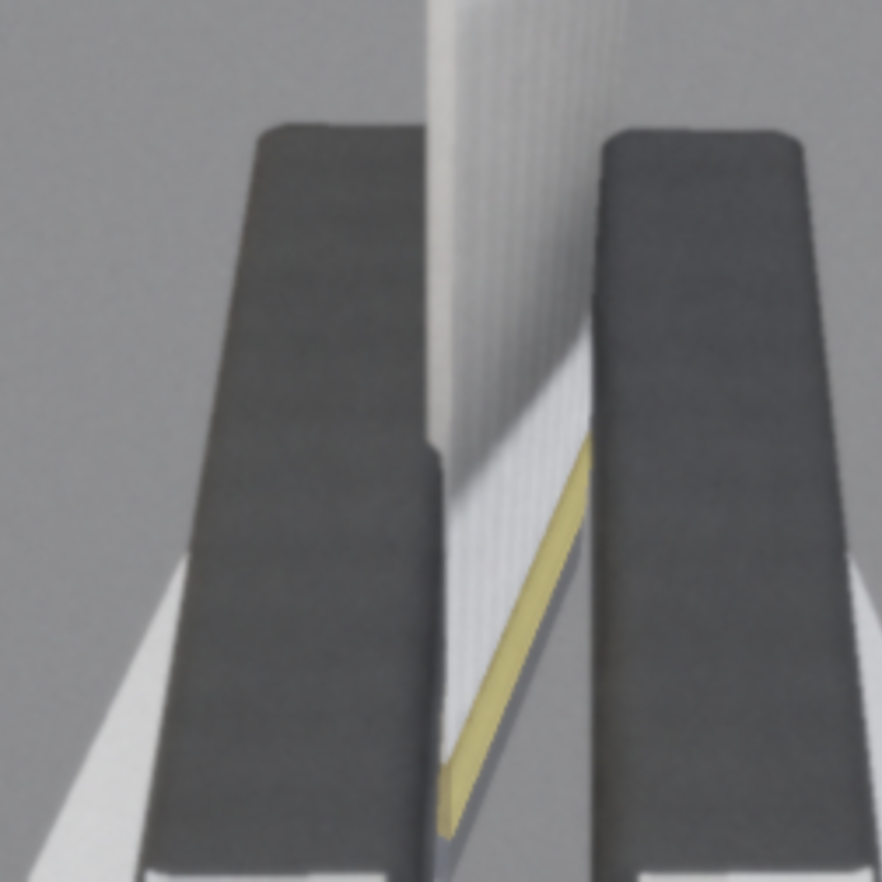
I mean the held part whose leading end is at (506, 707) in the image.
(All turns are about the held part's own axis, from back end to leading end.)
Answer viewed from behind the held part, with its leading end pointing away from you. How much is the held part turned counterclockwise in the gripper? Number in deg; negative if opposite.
-22

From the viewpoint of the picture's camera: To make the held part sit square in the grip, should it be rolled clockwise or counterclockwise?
Counterclockwise

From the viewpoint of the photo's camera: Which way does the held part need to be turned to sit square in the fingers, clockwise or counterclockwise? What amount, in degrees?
Counterclockwise, 22°

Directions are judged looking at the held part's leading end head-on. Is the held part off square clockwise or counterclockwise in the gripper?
Counterclockwise
